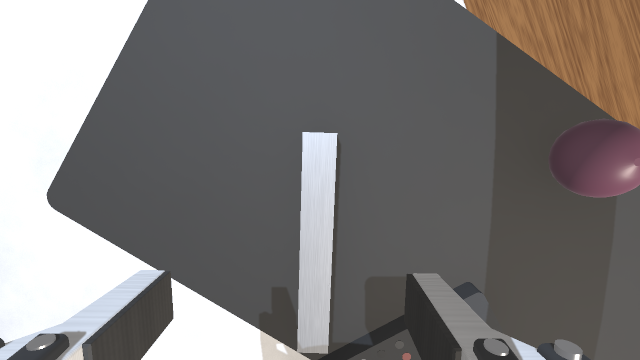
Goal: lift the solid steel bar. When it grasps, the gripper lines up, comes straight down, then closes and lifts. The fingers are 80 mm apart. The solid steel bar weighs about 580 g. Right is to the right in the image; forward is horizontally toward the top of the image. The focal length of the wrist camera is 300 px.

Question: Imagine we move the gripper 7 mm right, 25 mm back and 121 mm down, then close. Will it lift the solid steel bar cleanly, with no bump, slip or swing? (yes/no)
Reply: yes

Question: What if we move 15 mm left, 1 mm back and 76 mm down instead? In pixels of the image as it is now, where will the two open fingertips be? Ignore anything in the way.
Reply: (209, 229) and (343, 230)

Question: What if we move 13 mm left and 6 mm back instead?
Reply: (137, 311) and (367, 314)
